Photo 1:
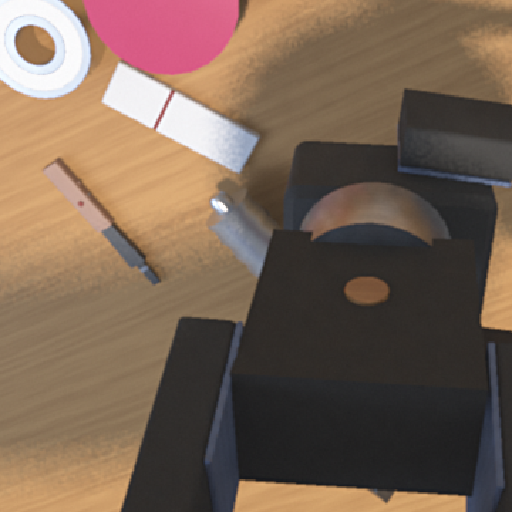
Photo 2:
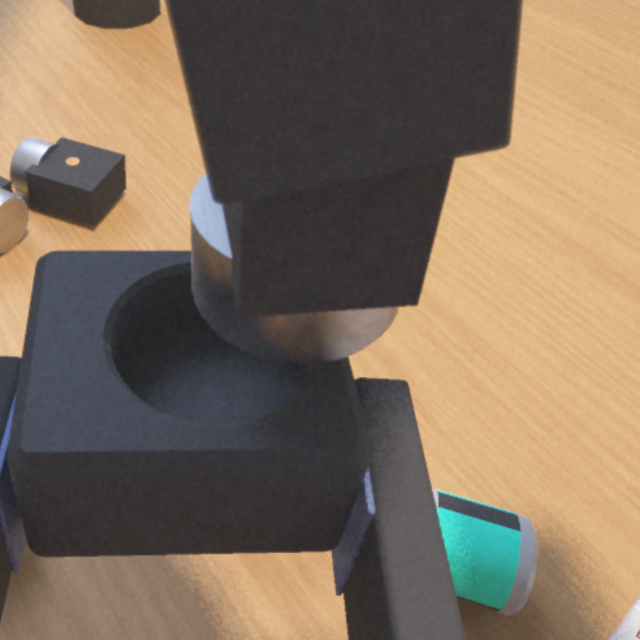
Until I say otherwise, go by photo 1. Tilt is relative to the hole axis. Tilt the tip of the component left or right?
Left
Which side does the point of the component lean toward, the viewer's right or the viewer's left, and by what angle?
The viewer's right, 3°
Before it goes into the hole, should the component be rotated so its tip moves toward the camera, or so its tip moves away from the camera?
It should be rotated so its tip moves away from the camera.
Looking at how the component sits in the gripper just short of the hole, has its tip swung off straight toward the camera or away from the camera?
Its tip has swung 3° toward the camera.
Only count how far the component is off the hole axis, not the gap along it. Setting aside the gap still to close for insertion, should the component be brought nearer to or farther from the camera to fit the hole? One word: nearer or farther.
farther
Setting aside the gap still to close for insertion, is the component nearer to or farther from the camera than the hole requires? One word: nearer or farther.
nearer
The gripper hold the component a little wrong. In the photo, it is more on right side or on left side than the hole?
Left side
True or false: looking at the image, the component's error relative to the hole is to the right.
False
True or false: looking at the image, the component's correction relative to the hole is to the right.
True
